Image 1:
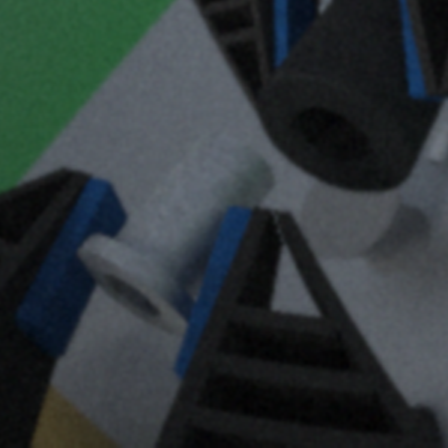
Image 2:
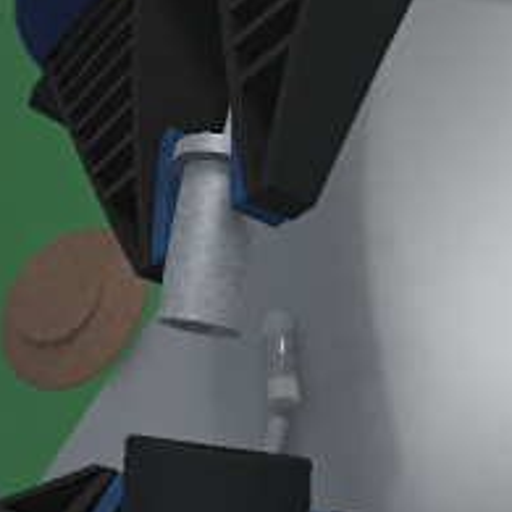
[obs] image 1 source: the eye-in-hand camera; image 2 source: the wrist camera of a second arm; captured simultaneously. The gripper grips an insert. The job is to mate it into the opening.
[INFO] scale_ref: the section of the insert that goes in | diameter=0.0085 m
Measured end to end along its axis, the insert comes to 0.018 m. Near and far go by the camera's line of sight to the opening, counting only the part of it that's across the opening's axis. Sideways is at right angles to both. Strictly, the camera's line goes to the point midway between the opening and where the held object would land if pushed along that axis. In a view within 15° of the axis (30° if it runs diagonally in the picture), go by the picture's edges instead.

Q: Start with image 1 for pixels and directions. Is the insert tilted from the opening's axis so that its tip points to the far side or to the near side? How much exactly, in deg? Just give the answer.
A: 0°
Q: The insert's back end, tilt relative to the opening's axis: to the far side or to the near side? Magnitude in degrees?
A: 0°
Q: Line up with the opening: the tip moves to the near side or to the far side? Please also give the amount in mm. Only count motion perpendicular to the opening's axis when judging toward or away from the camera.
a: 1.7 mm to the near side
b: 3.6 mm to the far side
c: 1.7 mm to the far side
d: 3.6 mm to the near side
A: b
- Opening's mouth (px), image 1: (330, 139)
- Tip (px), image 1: (237, 162)
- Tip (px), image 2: (199, 328)
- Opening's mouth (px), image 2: (218, 448)
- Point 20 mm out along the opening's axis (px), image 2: (235, 269)
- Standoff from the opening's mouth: 11.6 mm
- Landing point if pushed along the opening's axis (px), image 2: (188, 447)
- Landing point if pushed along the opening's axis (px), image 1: (290, 92)
